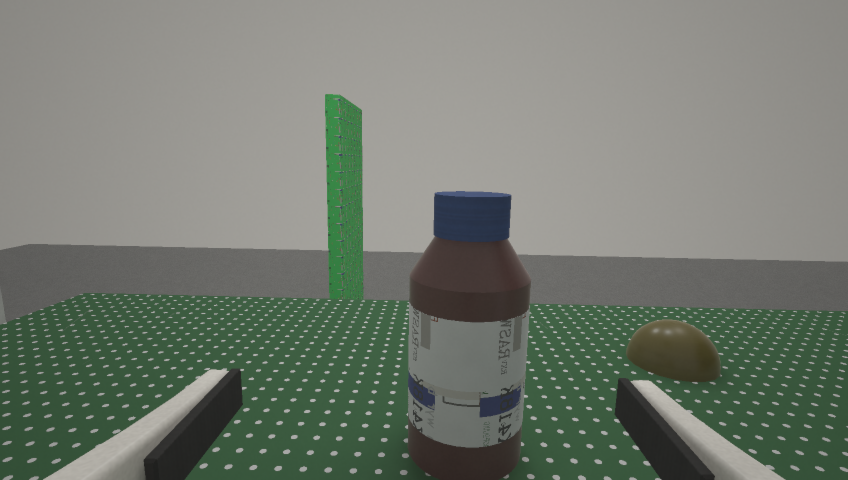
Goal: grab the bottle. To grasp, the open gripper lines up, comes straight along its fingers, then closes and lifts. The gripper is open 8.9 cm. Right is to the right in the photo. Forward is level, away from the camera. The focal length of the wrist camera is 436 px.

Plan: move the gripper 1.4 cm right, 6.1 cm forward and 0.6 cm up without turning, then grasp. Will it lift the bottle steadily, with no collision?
Yes
